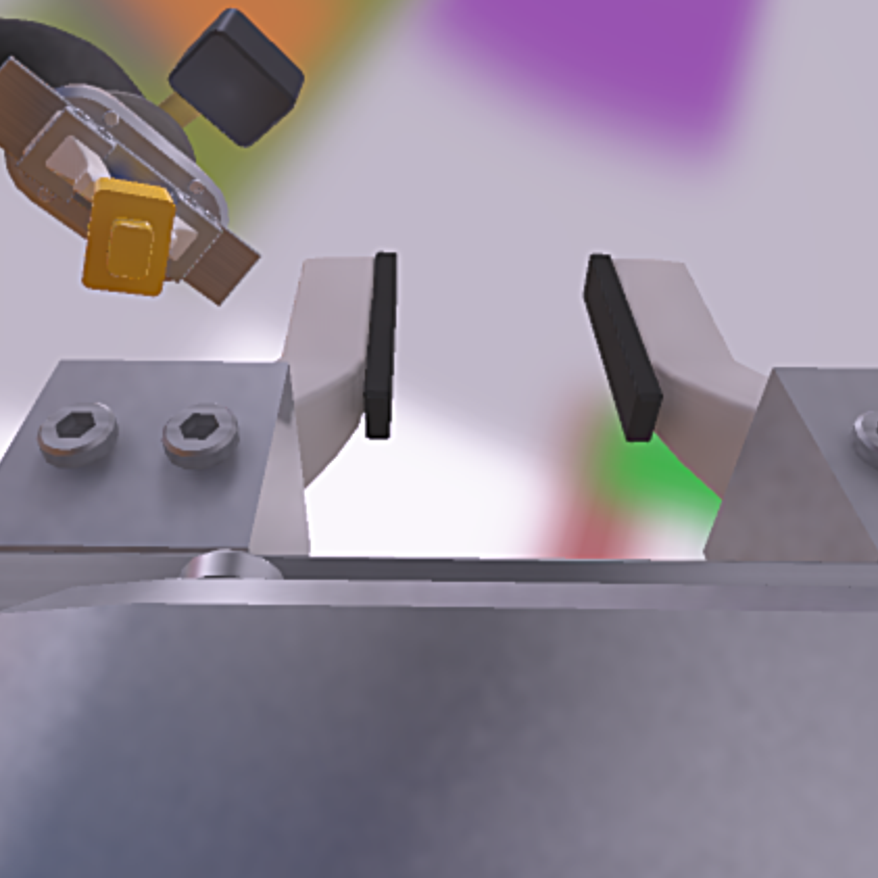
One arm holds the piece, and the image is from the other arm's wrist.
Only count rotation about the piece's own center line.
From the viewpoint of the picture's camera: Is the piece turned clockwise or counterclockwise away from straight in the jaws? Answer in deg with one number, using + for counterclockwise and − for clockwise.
30
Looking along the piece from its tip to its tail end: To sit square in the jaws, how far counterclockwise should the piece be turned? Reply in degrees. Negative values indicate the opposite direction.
-30
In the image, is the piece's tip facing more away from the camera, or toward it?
Toward
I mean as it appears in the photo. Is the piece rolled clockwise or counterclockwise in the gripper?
Counterclockwise
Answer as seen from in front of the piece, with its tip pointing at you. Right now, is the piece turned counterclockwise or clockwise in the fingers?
Counterclockwise
